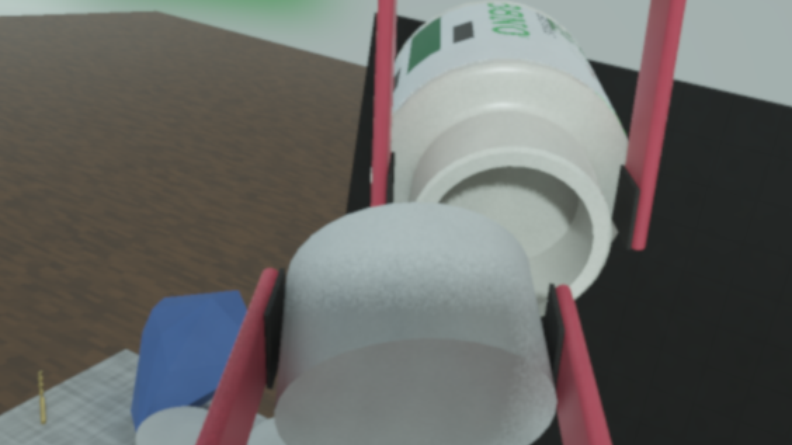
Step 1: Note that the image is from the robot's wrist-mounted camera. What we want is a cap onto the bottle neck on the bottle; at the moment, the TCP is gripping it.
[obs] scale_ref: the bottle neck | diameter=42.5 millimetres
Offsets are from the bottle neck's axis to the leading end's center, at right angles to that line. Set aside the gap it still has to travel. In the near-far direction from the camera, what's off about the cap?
It's too far from the camera.
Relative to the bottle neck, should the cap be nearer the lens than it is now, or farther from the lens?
Nearer
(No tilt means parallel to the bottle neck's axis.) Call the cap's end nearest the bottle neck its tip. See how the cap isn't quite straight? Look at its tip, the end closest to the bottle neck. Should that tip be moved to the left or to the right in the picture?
Right
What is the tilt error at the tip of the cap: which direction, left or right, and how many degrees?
Left, 4°
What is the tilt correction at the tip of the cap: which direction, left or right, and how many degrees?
Right, 4°
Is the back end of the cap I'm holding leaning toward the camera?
No.
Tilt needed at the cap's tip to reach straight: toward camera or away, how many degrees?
Away, 18°
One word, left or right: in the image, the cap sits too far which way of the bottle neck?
left
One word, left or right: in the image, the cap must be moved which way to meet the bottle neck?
right
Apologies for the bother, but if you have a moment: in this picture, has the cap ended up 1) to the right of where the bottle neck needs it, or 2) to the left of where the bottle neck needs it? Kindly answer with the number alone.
2
